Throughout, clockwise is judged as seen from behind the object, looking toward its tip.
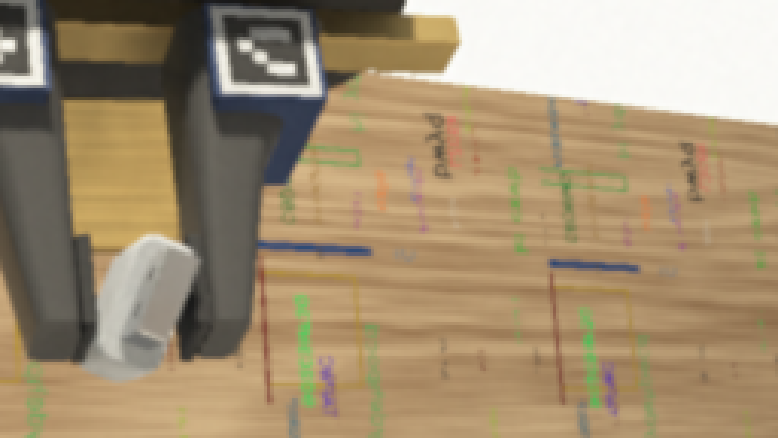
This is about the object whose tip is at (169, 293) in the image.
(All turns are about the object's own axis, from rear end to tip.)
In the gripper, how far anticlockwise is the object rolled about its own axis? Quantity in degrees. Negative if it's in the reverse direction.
+22

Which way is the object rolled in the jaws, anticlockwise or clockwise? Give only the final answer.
anticlockwise
